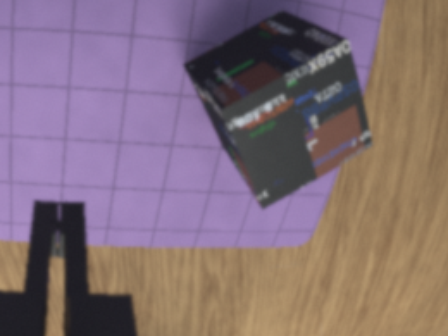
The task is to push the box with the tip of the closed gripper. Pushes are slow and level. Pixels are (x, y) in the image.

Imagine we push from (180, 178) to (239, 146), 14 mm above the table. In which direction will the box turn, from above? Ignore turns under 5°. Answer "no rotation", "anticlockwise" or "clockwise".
anticlockwise
